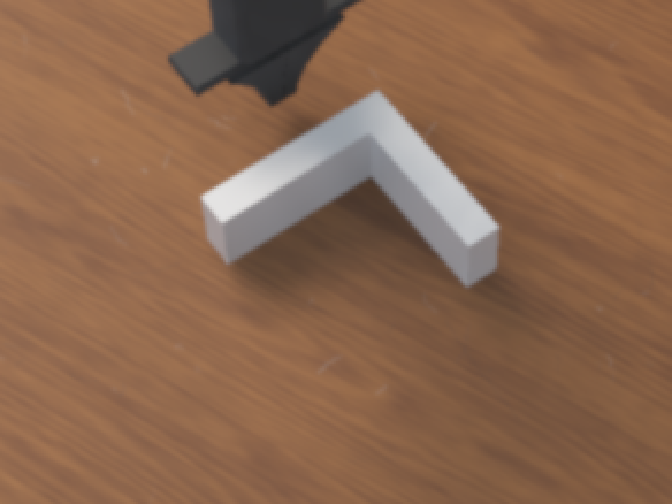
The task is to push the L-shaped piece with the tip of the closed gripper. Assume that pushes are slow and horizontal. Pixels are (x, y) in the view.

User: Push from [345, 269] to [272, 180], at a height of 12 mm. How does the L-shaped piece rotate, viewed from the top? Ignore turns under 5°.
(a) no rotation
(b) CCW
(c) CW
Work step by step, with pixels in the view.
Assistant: In the view, it goes mostly up.
The center of mass is at [359, 187]. Projected to the push's height, it's at [359, 193].
The push's line passes left of the center of mass.
Pushing up, left of the center of mass, turns it clockwise.
Answer: c
